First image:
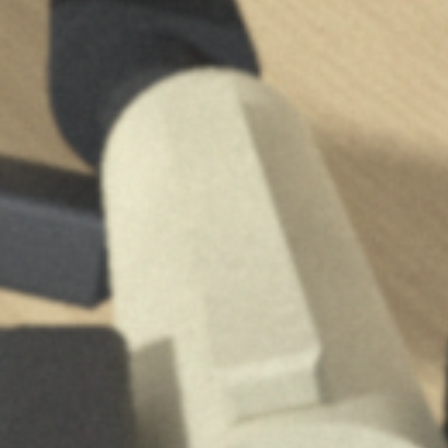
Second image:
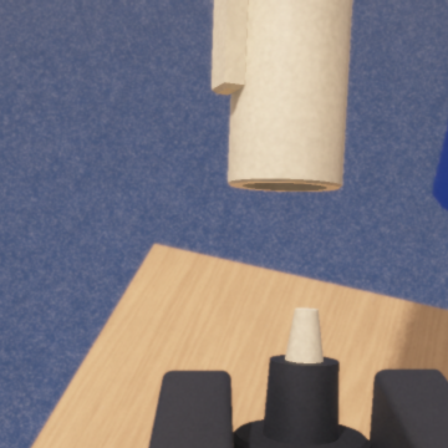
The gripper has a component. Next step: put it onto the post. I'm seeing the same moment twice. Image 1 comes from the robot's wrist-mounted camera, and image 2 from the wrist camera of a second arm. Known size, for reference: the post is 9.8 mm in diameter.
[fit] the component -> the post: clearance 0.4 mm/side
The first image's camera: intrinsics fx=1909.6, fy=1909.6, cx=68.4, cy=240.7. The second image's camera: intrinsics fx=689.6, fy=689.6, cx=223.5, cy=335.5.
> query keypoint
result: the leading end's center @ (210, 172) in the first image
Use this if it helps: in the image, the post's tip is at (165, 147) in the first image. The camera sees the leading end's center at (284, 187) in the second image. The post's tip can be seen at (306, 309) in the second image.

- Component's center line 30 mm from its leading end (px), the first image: (256, 354)
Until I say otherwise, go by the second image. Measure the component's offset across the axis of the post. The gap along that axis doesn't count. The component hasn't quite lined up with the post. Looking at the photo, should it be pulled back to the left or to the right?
It should be pulled back to the right.
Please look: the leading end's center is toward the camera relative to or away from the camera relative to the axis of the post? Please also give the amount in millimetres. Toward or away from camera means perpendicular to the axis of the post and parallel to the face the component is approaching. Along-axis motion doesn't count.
Away, 1.2 mm
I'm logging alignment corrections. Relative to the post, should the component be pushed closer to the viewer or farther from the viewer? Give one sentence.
It should be pushed closer to the viewer.
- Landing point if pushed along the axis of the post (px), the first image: (194, 108)
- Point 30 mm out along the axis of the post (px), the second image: (318, 59)
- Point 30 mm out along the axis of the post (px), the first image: (192, 297)
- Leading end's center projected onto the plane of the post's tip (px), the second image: (279, 307)
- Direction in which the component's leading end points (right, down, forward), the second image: [-0.03, 0.99, 0.13]
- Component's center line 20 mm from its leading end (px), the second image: (292, 18)
